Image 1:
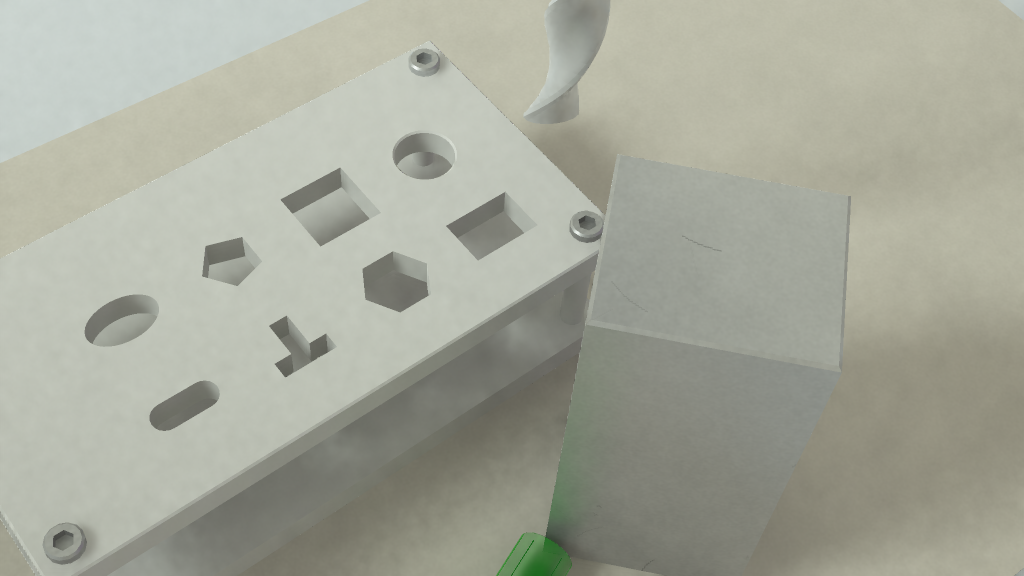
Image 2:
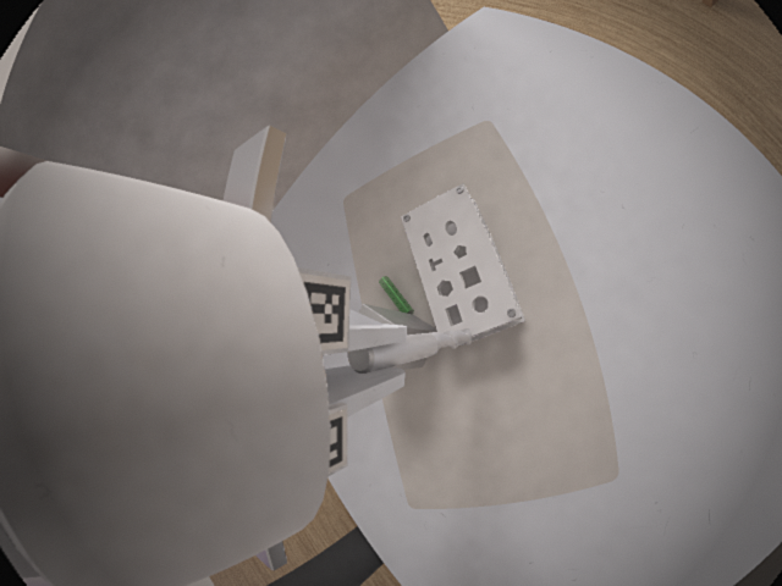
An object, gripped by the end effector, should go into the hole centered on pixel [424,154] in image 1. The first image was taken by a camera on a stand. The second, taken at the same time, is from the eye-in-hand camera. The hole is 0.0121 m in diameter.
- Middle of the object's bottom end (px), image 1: (551, 113)
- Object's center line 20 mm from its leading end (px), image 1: (570, 39)
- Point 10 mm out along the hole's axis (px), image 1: (425, 120)
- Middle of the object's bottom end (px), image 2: (468, 336)
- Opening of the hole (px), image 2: (480, 304)
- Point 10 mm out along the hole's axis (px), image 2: (476, 302)
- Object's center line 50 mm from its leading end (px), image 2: (440, 342)
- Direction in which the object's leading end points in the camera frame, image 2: [0.52, 0.04, 0.86]
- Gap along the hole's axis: 1.1 cm
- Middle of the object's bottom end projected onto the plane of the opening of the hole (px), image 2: (472, 337)
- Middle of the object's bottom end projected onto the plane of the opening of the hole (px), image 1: (546, 151)
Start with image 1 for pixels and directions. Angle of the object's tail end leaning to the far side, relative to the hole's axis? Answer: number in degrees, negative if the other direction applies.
0.9
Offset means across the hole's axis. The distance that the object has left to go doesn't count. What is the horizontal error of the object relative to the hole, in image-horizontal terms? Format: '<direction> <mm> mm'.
right 24 mm
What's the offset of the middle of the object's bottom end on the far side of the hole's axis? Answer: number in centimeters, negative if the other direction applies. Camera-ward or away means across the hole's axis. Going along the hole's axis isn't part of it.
0.3
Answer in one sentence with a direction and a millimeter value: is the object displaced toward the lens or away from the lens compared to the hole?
It is displaced 3 mm away from the lens.
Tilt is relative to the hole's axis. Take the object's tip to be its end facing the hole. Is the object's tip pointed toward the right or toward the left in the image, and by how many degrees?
Toward the left, 5.4°
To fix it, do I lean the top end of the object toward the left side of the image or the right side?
Left side
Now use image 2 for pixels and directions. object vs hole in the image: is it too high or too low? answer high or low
low
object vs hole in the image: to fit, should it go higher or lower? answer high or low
high
